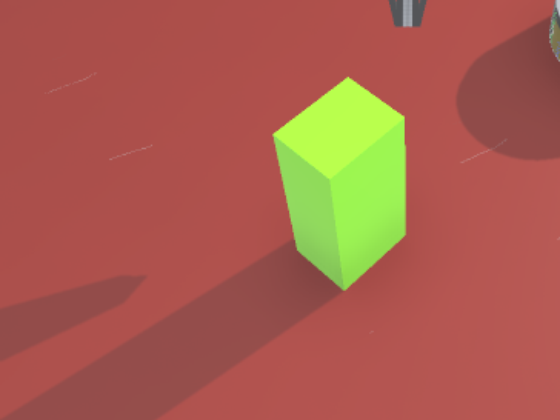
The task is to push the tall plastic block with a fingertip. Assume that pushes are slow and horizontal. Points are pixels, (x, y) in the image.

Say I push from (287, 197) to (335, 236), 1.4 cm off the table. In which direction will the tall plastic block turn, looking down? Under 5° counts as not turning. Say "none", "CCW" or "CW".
CCW
